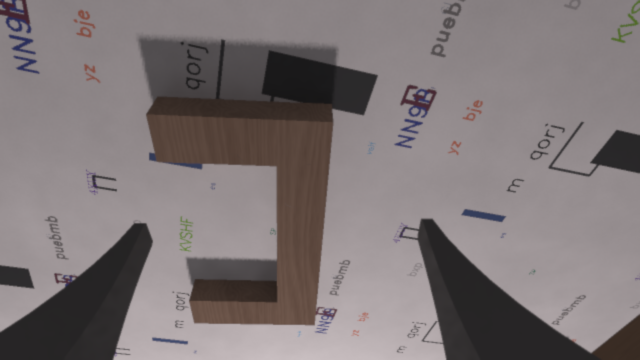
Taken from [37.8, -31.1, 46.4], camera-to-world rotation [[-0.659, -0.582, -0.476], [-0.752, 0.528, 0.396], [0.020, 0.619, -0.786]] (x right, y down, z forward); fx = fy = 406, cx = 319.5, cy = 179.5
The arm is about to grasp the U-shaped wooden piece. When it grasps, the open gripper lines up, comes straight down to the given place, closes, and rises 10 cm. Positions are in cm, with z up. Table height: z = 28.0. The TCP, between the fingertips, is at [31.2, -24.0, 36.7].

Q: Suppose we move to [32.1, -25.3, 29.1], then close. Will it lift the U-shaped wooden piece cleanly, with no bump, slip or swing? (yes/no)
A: no

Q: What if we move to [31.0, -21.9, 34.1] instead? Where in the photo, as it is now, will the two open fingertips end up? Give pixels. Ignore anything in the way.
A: [141, 211] and [363, 208]

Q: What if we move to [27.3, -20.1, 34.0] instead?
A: [189, 273] and [381, 269]

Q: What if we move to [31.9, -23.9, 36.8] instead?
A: [126, 222] and [403, 217]

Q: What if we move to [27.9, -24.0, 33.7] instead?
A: [236, 220] and [445, 217]
